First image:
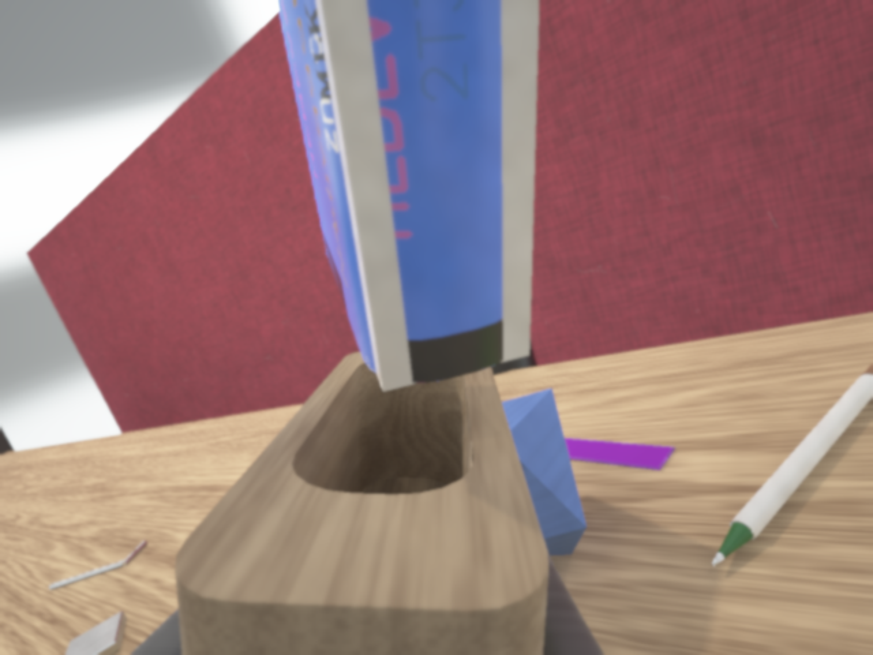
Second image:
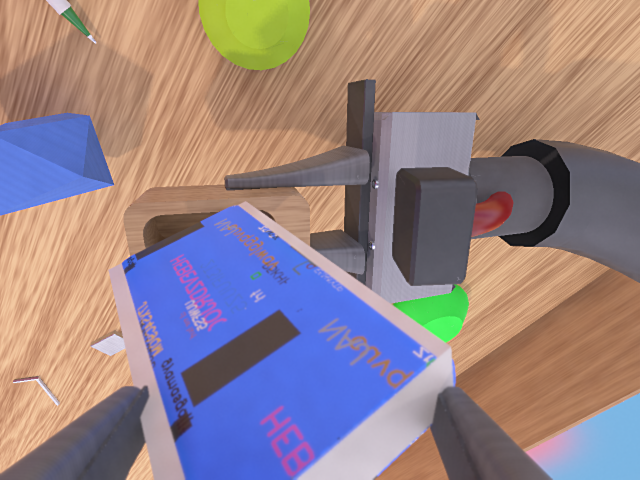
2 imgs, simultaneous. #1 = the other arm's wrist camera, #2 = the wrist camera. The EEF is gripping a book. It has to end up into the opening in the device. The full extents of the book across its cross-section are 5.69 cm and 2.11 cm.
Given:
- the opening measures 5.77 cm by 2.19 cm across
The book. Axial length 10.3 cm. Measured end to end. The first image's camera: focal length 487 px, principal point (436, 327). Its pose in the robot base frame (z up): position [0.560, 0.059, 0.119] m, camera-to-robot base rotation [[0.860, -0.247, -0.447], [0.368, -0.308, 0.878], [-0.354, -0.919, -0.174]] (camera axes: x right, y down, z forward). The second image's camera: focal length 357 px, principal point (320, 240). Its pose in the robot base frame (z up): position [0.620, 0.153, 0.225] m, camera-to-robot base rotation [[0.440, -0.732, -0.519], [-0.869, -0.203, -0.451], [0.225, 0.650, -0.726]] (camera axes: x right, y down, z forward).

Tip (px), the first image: (403, 286)
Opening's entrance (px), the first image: (400, 401)
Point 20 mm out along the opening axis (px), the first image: (401, 279)
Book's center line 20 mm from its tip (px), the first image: (389, 164)
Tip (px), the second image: (193, 251)
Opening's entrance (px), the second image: (213, 235)
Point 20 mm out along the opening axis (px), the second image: (211, 251)
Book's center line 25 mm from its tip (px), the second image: (213, 279)
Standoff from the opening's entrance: 18.2 mm
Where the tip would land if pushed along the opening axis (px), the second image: (197, 237)
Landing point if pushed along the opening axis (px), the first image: (402, 389)

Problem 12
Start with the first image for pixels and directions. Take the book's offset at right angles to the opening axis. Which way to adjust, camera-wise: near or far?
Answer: Near.

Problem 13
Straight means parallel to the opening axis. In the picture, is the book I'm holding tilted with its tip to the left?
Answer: No

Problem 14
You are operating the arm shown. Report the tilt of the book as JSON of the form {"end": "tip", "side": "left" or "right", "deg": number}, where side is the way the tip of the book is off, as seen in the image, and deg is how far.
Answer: {"end": "tip", "side": "right", "deg": 6}

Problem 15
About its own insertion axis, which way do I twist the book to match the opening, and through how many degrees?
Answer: Clockwise, through 19 degrees.

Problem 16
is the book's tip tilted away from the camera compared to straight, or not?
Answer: yes

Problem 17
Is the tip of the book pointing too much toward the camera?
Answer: No

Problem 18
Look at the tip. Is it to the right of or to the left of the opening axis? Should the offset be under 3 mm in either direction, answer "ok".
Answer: ok

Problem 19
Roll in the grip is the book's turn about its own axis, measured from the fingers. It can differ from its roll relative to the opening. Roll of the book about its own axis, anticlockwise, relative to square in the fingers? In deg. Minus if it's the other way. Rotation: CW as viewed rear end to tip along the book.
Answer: 16

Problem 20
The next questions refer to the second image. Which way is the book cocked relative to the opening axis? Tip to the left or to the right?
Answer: Left

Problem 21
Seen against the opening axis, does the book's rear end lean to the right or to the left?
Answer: Right
